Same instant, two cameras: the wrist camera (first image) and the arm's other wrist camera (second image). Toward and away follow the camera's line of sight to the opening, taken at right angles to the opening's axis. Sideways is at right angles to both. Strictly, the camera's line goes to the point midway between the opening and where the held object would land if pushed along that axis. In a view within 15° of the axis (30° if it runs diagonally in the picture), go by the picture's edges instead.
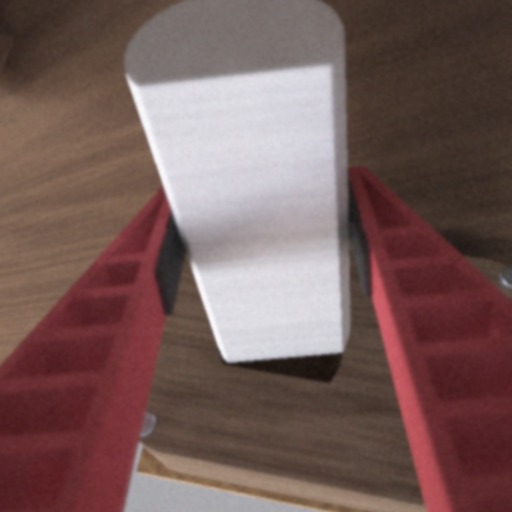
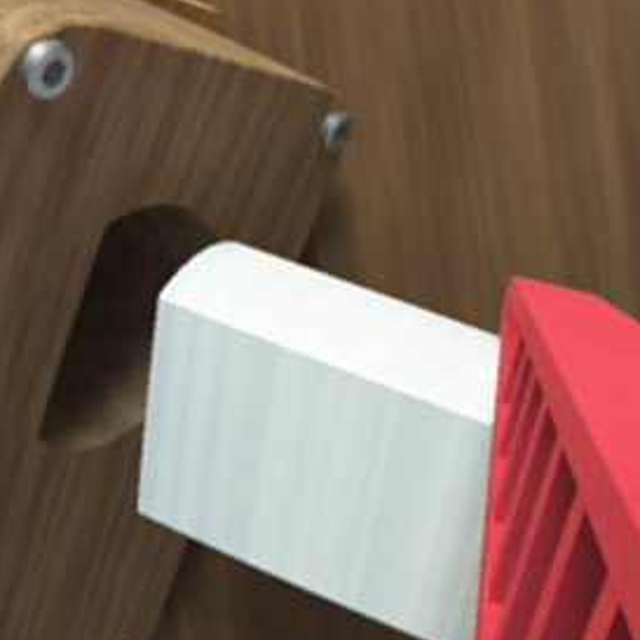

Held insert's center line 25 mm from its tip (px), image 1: (271, 260)
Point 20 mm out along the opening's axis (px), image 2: (242, 414)
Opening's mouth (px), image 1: (281, 336)

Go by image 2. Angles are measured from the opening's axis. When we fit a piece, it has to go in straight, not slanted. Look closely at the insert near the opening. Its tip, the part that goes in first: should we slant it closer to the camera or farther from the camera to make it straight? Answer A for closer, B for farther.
B

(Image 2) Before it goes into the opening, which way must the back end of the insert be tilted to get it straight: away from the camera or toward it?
The back end must be tilted 6° toward the camera.
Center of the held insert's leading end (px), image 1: (282, 320)
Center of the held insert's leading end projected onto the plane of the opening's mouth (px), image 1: (281, 335)

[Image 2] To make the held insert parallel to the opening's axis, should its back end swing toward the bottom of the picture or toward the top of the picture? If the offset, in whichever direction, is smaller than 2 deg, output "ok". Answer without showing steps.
Down

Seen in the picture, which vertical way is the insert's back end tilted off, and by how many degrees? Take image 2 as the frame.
Up, 11°
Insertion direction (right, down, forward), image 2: [-0.82, -0.48, 0.31]
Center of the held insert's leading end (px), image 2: (192, 379)
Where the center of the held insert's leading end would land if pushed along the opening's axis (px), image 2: (125, 331)

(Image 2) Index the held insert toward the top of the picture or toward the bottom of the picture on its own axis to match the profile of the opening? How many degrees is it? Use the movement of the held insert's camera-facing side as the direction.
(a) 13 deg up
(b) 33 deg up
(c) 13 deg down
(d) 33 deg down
a

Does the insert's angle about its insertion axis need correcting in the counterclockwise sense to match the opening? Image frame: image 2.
No.
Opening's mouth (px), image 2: (124, 331)
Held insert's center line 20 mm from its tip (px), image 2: (345, 442)

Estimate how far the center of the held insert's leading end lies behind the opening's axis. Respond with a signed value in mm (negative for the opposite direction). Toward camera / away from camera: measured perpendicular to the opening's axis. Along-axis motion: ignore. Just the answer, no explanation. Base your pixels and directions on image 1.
0.1
